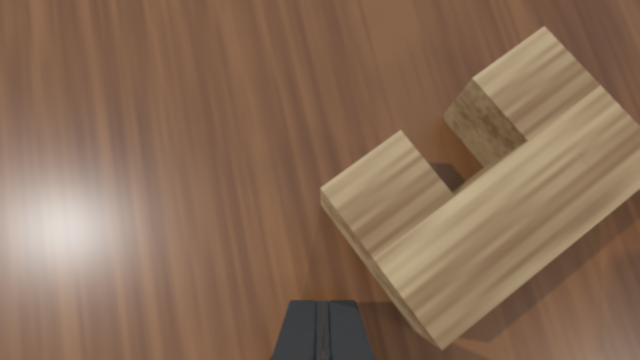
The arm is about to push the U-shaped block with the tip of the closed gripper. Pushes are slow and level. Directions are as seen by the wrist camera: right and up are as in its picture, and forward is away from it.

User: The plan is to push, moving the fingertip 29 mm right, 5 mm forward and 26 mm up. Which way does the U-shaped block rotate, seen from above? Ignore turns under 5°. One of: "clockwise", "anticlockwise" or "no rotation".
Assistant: no rotation

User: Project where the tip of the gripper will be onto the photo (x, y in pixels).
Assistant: (419, 233)
